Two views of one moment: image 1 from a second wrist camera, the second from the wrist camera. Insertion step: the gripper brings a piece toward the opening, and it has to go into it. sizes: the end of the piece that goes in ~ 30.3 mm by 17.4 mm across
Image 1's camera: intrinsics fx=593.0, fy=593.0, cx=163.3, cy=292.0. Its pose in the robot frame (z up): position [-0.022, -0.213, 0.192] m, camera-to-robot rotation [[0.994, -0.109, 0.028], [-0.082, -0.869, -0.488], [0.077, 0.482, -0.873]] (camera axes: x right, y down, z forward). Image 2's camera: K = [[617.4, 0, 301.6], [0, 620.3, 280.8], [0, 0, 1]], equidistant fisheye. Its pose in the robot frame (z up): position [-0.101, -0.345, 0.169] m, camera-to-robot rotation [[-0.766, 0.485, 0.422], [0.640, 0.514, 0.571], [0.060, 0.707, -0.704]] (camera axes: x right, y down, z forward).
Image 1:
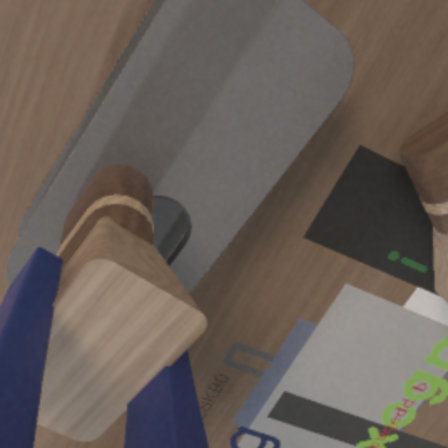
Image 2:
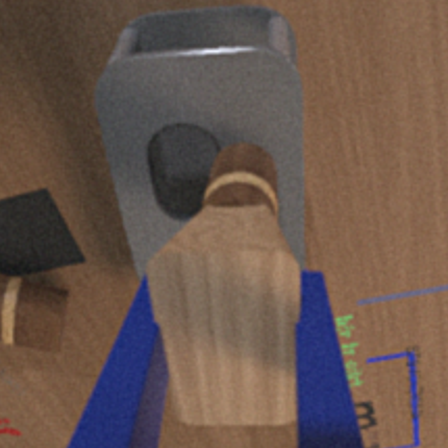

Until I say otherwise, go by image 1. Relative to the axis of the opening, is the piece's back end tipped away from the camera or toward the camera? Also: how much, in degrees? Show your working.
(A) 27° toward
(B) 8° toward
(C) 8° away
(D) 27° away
Tip at (108, 208)
50 mm back along its center line: (96, 322)
If it were straight, that would be at (106, 294)
The difference has a component of 28.1 px away from the camera
At about 4.1 px/mm, that's 28.1 / 4.1 = 6.9 mm
Its back end leans asin(6.9 / 50) = 8° that way, so its tip points toward the camera
Answer: C
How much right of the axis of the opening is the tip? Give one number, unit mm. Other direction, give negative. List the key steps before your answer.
Tip at (108, 208), opening at (145, 245)
Gap along the axis ≈ 2.3 mm
Pushed straight in, it lands at (108, 205)
Its miss has a component of 34.6 px left
Scale that way ≈ 3.45 px/mm
Offset = 34.6 / 3.45 = 10.0 mm
Answer: -10.0
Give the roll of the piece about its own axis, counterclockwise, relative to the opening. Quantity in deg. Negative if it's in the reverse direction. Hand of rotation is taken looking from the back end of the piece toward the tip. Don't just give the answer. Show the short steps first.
Across its tip, its midline runs from (82, 192) to (132, 223)
Matched to the opening, that would run from (82, 193) to (132, 222)
So it's rolled about 1° clockwise
Answer: -1
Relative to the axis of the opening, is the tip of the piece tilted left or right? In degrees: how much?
Right, 3°
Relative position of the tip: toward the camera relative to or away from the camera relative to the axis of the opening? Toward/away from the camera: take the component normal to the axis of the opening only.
Toward
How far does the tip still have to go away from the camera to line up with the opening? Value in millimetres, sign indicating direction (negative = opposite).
+13.0
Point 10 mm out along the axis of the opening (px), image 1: (147, 260)
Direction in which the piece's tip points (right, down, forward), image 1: [-0.02, -0.60, 0.80]
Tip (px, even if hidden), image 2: (245, 191)
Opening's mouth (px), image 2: (186, 175)
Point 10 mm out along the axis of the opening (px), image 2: (183, 198)
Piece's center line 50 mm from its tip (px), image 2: (233, 308)
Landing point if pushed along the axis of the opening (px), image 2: (245, 186)
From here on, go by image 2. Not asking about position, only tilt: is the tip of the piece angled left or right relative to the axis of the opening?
Right
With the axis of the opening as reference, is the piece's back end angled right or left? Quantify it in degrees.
Left, 3°
